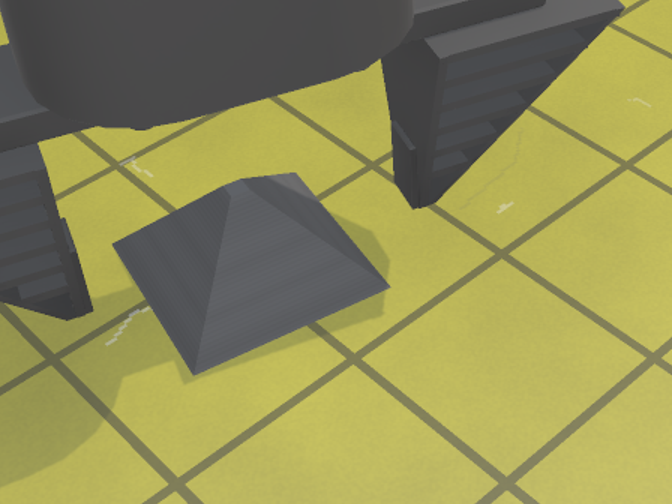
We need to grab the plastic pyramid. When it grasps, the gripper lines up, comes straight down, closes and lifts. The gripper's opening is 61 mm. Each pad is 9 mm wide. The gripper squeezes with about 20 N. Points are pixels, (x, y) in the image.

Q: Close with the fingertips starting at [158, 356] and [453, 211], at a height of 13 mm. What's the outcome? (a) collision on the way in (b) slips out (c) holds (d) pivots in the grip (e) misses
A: e
